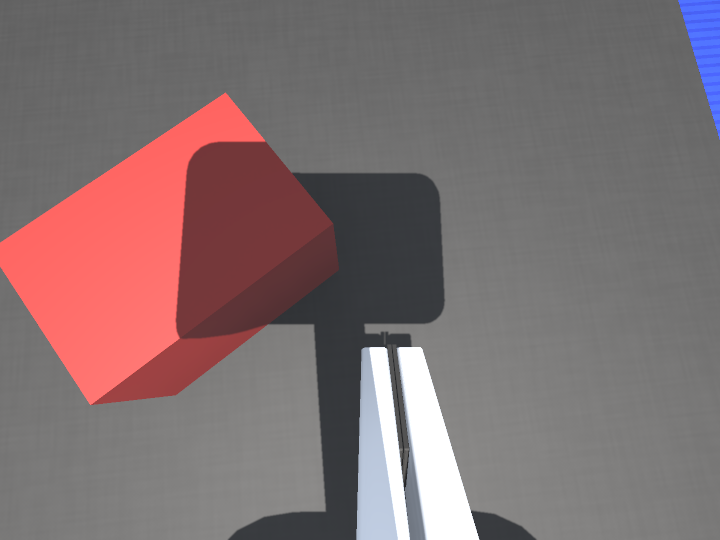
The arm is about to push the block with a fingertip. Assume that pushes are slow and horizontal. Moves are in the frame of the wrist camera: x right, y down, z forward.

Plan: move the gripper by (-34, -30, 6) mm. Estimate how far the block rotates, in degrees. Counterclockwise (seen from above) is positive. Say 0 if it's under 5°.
22

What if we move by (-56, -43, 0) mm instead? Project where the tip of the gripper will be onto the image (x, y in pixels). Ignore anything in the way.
(179, 198)
